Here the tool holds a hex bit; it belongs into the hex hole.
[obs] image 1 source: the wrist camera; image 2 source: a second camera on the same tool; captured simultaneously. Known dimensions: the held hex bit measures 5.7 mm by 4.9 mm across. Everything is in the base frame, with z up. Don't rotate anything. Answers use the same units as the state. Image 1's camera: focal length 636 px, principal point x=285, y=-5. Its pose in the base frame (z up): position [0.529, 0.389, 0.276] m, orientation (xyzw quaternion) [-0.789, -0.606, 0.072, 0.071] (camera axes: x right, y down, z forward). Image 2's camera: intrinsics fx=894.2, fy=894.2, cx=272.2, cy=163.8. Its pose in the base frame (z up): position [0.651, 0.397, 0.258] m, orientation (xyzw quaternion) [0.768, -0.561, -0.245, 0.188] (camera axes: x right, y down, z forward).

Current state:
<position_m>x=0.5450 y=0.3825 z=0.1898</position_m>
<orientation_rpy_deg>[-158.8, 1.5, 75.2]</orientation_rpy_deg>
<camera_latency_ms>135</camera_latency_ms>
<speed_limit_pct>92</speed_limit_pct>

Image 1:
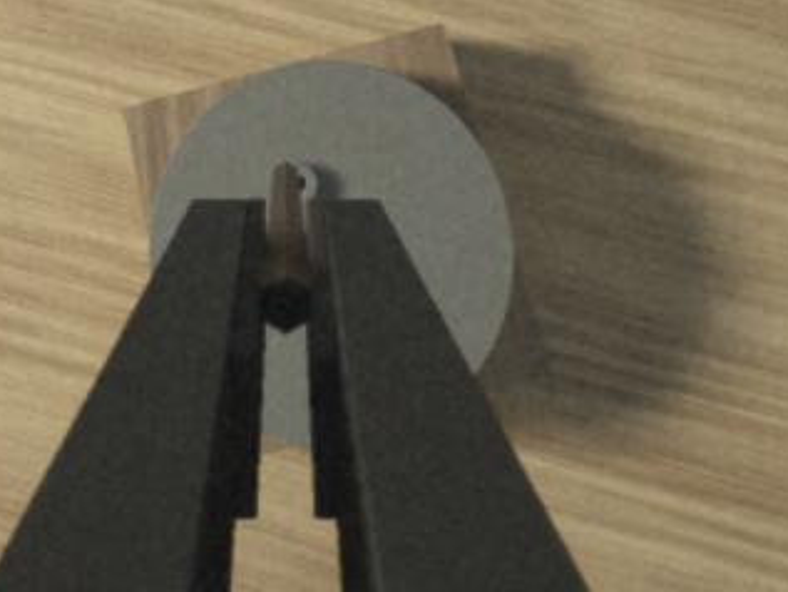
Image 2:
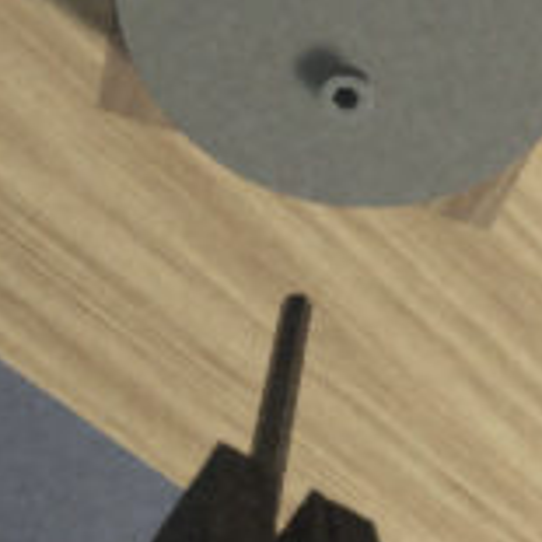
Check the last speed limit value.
92%
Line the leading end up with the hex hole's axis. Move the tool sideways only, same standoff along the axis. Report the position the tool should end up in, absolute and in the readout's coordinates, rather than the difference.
x=0.5525 y=0.3822 z=0.1898
